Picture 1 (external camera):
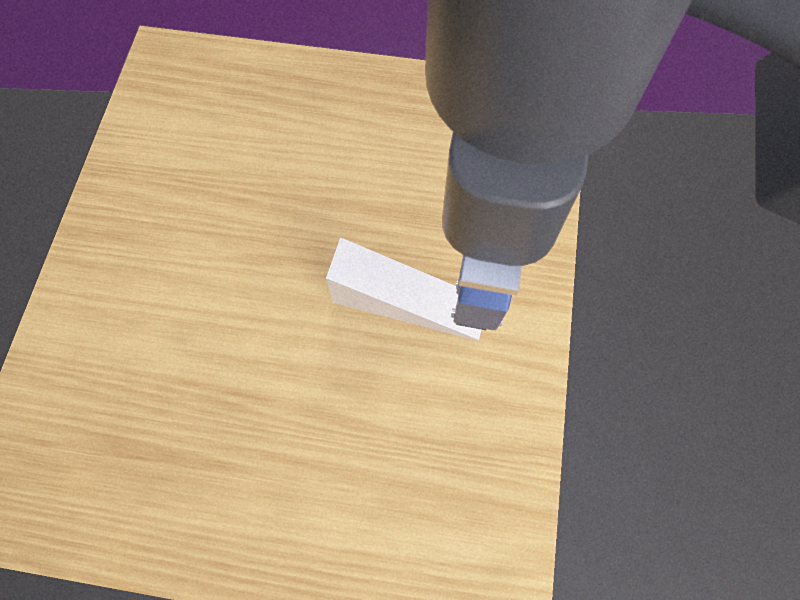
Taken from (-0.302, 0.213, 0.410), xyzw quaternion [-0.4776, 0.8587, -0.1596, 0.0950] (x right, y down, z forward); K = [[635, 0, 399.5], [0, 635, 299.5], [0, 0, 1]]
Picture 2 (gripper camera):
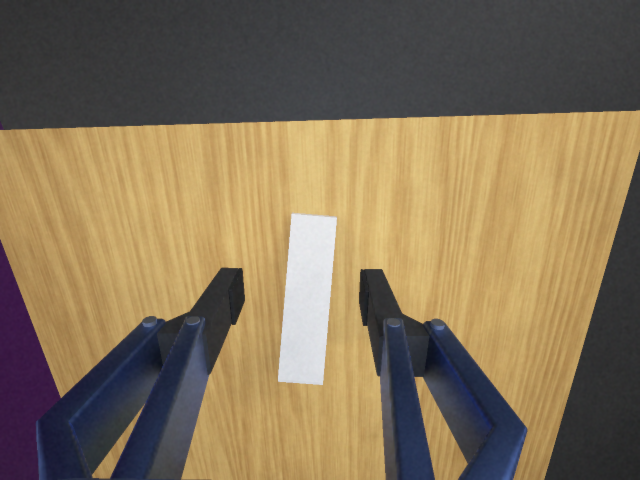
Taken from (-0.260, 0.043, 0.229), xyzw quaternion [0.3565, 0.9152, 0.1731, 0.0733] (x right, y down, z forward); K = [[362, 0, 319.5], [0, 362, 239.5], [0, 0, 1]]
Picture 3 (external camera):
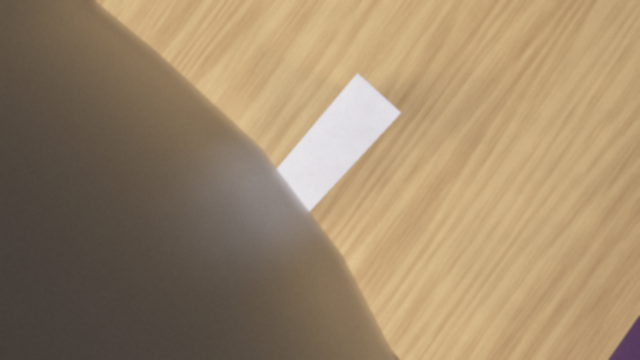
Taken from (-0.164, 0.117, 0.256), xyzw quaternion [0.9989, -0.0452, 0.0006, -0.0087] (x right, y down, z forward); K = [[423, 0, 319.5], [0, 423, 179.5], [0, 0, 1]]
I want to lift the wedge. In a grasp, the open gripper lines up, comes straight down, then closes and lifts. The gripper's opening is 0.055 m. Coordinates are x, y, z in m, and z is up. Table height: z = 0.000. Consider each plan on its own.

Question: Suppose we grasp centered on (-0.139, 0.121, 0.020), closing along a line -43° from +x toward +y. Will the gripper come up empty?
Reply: Yes

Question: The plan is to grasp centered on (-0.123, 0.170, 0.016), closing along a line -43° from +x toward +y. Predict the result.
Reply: A finger catches its edge, and pushes it aside.

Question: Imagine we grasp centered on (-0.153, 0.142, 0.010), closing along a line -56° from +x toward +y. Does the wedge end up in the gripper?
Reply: Yes

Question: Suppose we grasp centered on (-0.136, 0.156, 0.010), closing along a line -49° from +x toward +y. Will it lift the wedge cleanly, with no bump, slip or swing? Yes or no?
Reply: Yes

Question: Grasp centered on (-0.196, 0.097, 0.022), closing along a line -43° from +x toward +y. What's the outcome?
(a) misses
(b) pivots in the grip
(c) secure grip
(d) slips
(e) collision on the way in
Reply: a
